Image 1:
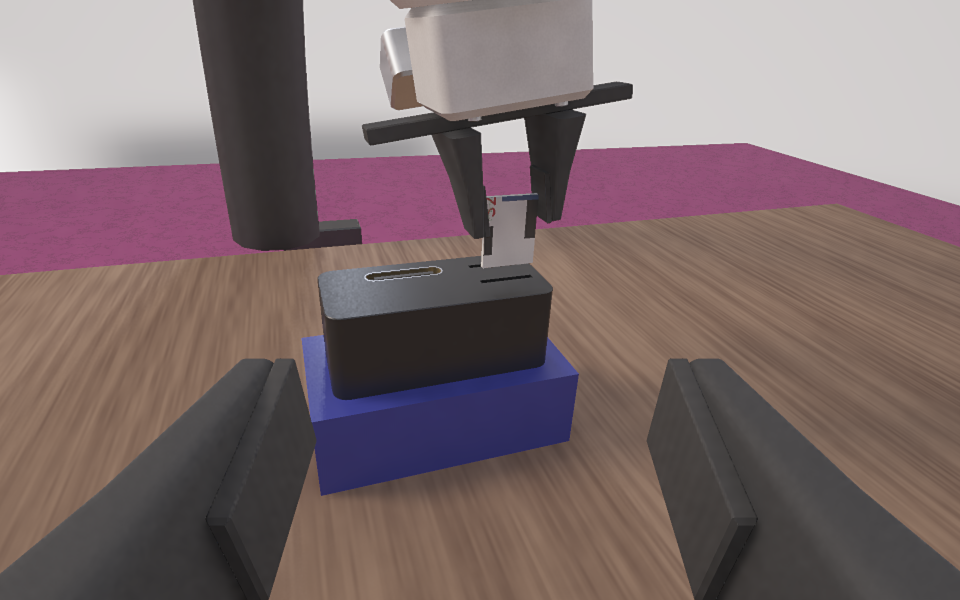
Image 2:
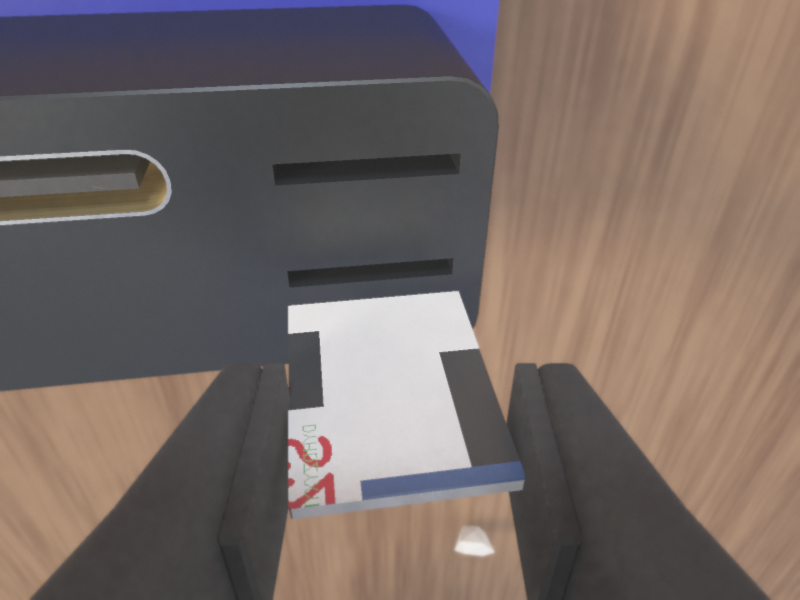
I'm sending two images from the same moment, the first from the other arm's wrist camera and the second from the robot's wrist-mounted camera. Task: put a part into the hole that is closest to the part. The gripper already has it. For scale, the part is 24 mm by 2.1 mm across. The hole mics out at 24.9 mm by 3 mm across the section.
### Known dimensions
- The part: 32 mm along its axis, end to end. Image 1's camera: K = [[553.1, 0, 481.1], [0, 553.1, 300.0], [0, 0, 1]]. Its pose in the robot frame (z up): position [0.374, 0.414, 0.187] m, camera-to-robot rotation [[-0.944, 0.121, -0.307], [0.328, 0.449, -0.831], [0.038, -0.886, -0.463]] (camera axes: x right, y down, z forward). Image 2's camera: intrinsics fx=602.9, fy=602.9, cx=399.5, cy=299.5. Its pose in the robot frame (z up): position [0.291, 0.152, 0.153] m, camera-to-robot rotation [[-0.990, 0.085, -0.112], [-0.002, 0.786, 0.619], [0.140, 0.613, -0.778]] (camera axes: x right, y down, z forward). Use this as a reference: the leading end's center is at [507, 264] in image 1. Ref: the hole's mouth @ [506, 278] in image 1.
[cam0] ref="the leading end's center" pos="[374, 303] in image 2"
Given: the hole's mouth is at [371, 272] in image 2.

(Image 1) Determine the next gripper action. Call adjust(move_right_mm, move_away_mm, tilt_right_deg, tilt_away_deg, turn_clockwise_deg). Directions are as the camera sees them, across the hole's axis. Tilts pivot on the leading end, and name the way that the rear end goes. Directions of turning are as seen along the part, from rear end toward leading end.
adjust(0.2, 0.4, 0, 0, 0)
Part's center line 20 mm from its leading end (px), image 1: [510, 222]
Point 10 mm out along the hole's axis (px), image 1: [507, 258]
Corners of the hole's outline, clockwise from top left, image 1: [479, 280], [530, 274], [533, 277], [481, 283]
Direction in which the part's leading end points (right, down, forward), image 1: [-0.04, 0.89, 0.46]
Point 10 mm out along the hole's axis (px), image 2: [379, 314]
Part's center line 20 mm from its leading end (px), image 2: [393, 409]
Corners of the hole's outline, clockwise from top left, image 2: [287, 271], [453, 258], [452, 274], [289, 287]
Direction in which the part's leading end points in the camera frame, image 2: [-0.14, -0.61, 0.78]
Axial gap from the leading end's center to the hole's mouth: 7.1 mm
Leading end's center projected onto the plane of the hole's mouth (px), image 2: [369, 274]
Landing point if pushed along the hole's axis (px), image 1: [506, 279]
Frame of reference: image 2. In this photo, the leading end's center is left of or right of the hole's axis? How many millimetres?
0.3 mm left
